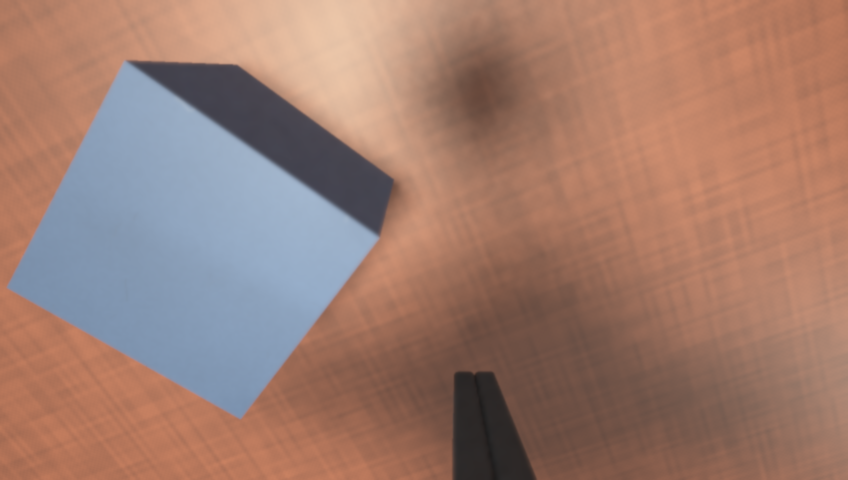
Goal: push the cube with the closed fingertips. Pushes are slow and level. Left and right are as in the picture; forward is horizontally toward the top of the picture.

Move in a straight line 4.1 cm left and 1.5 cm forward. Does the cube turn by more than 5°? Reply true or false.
true

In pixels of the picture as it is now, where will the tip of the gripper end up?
(256, 332)

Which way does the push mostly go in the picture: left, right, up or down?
left

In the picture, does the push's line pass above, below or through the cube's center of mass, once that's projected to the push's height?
Below it

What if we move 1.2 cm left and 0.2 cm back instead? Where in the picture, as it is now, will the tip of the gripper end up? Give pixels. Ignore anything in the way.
(411, 408)

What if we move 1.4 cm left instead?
(402, 399)

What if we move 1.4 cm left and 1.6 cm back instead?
(403, 462)
